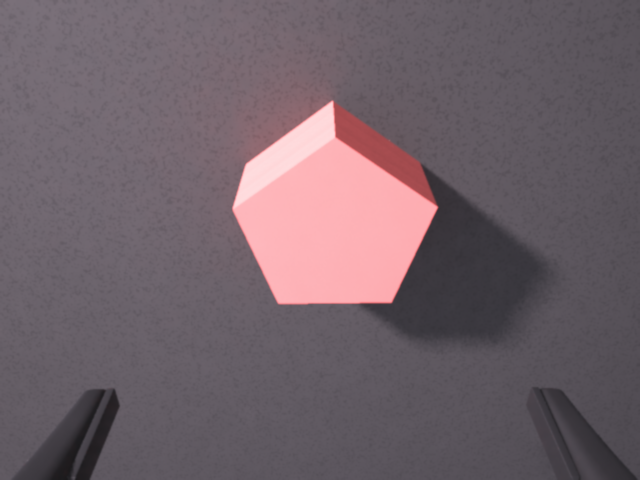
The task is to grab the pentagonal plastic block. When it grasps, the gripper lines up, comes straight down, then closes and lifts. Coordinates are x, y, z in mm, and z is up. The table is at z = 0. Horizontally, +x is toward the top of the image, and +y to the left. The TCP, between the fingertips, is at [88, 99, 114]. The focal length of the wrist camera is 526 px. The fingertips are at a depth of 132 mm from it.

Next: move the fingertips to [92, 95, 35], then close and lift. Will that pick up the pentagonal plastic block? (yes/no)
yes
